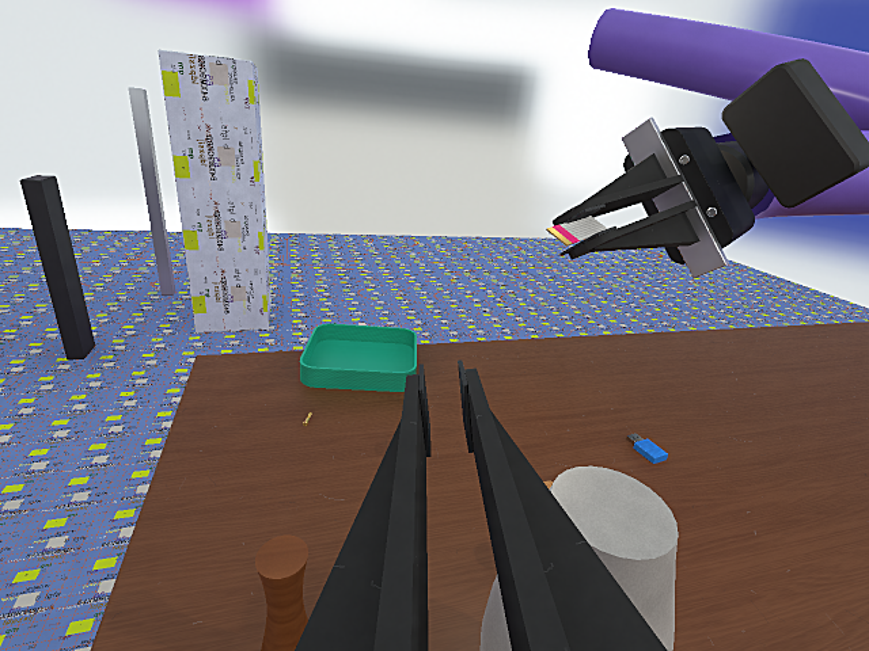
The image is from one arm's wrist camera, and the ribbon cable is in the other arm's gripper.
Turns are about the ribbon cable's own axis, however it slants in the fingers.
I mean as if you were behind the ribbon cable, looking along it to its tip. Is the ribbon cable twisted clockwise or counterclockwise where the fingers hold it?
clockwise

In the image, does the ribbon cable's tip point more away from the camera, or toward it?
toward
